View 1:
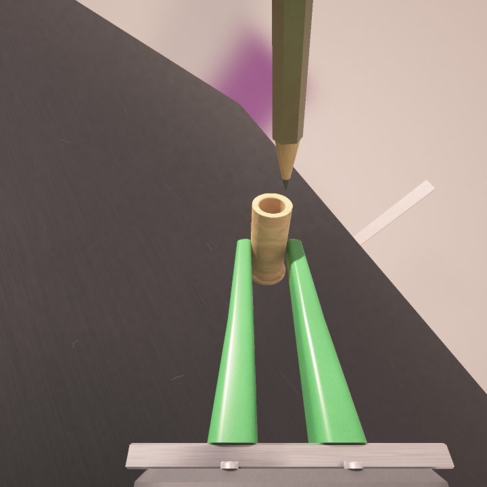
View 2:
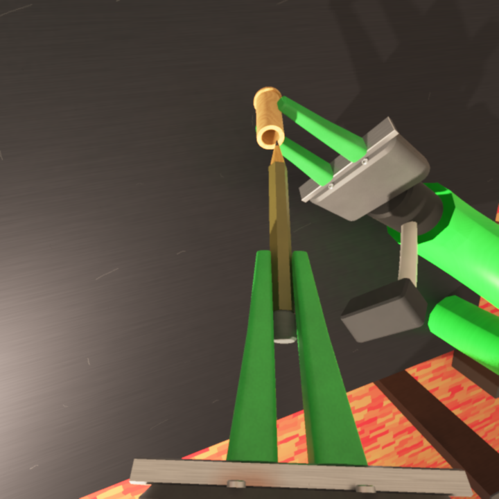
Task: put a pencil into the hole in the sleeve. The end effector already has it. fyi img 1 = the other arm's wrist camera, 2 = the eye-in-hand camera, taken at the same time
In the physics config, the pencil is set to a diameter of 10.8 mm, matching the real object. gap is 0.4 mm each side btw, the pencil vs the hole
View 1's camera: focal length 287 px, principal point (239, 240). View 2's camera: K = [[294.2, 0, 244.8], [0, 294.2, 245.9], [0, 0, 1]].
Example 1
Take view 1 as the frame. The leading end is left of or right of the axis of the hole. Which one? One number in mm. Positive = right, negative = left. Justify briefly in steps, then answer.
Leading end at (285, 188), hole at (272, 204)
Gap along the axis ≈ 8.4 mm
Pushed straight in, it lands at (283, 205)
Its miss has a component of 11.3 px right
Scale that way ≈ 2.32 px/mm
Offset = 11.3 / 2.32 = 4.9 mm
Answer: 4.9
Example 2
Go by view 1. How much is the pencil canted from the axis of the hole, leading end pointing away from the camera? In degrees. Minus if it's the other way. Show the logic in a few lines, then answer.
If it were straight, the pencil would be seen about 57° from end-on
It's seen about 54° from end-on
Its back end leans 57 - 54 = 3° closer to the camera, so its leading end points farther from the camera
Answer: 3
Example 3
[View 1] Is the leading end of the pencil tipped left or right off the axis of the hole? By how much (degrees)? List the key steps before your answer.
Leading end at (285, 188)
50 mm back along its center line: (290, 46)
If it were straight, that would be at (304, 44)
The difference has a component of 13.6 px left
At about 3.47 px/mm, that's 13.6 / 3.47 = 3.9 mm
Its back end leans asin(3.9 / 50) = 4° that way, so its leading end points right
Answer: 4° right
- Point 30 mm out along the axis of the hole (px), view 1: (278, 137)
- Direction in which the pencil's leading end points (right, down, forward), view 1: [0.09, 0.70, 0.71]
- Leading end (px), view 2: (276, 141)
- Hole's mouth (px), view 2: (270, 137)
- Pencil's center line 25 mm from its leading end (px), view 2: (277, 171)
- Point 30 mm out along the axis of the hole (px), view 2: (272, 169)
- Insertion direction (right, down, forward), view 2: [0.01, -0.82, 0.57]
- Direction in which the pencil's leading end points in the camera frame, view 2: [0.03, -0.87, 0.49]
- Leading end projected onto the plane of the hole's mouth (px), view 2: (276, 132)
